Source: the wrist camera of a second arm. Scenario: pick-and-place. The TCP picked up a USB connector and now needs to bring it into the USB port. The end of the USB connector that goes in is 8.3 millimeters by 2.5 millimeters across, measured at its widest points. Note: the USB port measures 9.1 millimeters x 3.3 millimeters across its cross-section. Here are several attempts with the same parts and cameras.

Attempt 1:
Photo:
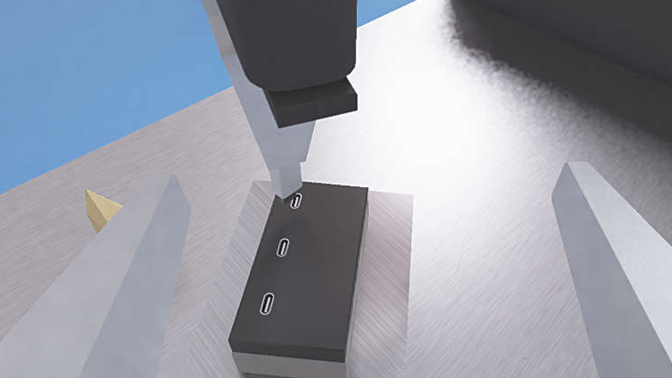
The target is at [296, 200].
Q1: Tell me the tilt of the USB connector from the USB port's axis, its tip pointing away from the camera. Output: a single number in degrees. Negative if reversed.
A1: -3

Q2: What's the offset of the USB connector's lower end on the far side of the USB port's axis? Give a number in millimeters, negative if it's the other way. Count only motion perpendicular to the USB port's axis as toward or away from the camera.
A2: -5.2

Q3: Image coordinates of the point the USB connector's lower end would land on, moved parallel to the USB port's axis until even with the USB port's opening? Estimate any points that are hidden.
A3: [290, 209]

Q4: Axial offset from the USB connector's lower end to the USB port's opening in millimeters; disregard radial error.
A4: 7.3 mm

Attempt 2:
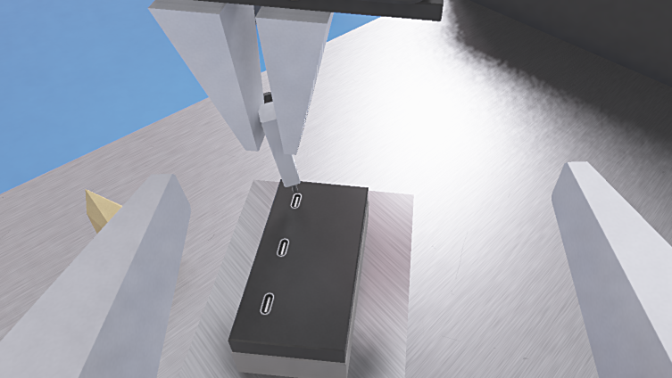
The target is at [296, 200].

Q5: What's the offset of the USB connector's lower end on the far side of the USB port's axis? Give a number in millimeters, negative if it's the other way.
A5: +2.3

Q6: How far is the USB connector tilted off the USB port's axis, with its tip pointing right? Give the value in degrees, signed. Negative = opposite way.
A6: +8

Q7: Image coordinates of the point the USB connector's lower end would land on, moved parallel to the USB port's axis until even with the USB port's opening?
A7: [295, 197]

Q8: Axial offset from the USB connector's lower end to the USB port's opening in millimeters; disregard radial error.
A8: 7.5 mm

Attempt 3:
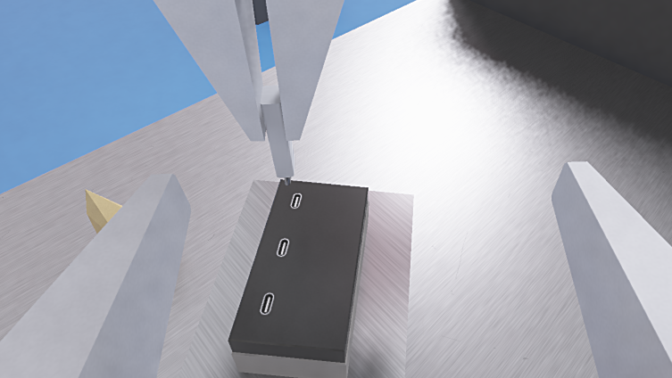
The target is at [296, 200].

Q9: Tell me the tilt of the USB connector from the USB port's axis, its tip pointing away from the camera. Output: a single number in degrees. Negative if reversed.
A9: -2

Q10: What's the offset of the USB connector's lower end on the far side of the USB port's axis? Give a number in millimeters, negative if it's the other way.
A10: -4.5

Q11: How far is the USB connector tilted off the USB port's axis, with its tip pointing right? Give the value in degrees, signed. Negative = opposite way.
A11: +3

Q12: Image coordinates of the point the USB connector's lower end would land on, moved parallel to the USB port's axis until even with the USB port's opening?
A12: [292, 208]

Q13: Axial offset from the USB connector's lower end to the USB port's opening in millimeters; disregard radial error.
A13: 20.2 mm

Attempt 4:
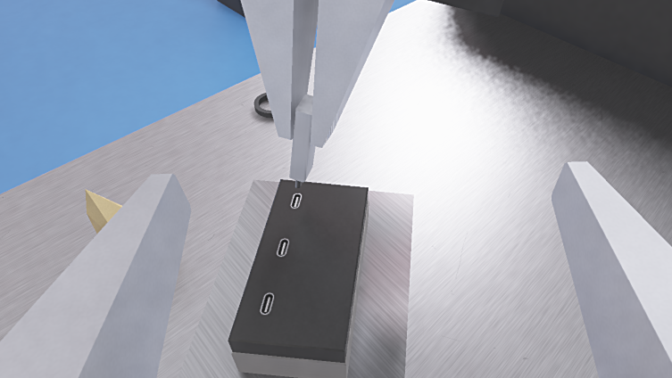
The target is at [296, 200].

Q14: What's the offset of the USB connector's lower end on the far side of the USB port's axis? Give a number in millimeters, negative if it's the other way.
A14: +0.4

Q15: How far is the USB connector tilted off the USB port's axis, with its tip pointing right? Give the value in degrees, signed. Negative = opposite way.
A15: -9

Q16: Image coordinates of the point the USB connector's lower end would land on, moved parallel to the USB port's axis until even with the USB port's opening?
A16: [301, 199]

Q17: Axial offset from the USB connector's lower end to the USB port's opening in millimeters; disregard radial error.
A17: 12.1 mm

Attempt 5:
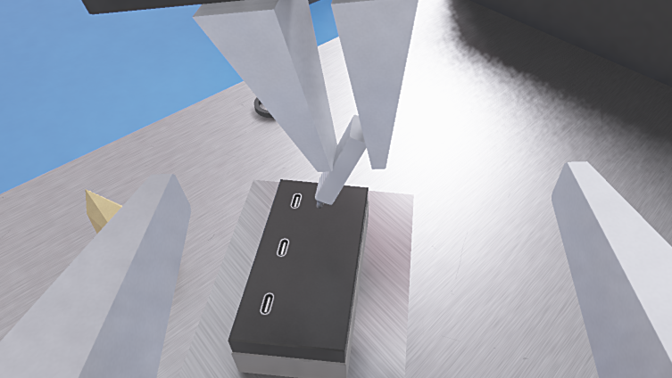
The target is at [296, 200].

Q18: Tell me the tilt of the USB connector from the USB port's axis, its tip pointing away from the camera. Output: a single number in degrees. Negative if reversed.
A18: +8

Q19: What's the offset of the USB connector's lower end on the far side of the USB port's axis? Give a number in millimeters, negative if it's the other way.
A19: -23.8

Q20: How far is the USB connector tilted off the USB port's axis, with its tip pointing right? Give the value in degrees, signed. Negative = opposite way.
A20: -20

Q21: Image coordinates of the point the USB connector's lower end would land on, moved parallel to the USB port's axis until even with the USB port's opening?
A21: [322, 236]

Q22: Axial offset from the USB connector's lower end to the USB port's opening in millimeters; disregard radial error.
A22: 24.8 mm

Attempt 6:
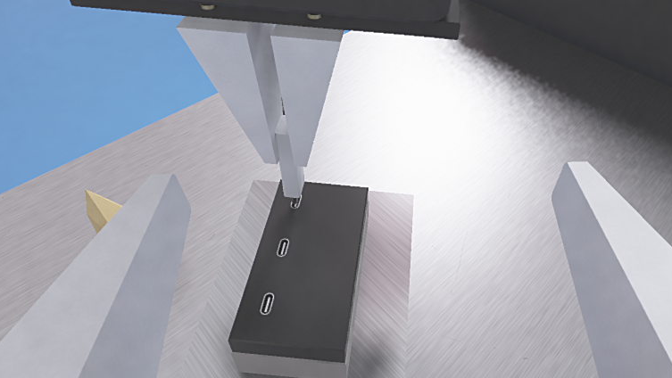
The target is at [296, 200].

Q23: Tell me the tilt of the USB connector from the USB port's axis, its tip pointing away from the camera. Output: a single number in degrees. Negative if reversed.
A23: 0

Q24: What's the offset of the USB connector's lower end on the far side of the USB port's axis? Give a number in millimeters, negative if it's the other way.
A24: 0.0

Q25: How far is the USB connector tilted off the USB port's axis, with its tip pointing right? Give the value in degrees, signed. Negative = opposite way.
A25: 0

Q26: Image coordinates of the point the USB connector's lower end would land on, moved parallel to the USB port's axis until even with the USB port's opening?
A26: [296, 200]

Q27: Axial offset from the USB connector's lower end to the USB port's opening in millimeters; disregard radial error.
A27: 1.9 mm

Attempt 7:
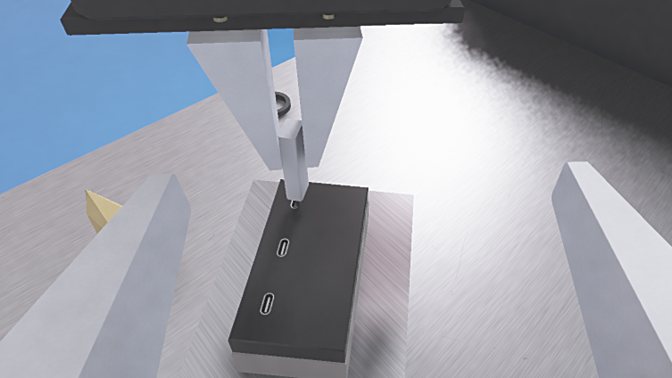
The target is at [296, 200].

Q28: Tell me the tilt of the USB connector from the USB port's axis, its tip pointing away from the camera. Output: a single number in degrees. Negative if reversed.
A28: 0

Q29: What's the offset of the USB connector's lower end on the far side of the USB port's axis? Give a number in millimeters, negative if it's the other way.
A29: -0.7

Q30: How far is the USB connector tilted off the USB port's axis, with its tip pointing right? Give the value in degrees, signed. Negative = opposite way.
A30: 0

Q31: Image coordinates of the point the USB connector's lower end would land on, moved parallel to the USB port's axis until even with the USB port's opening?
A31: [299, 201]

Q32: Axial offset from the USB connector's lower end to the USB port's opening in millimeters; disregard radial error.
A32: 0.2 mm

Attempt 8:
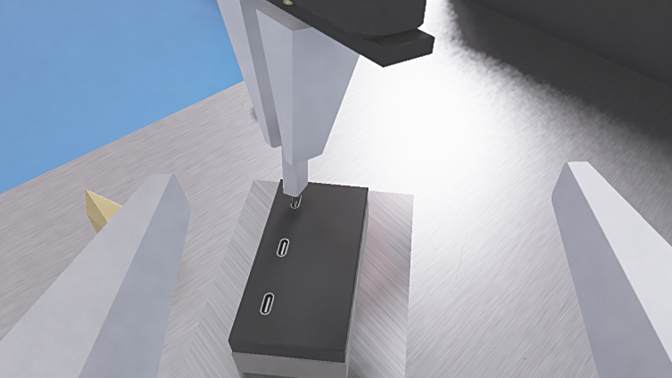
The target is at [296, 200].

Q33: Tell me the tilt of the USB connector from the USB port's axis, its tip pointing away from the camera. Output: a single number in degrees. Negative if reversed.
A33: -7

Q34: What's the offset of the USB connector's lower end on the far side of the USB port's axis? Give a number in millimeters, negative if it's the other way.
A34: +0.1

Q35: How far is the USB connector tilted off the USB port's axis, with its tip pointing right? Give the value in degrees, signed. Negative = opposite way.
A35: -4

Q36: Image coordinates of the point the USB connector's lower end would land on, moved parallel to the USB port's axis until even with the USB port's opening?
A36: [296, 200]

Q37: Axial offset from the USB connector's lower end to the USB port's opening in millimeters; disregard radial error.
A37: 0.7 mm
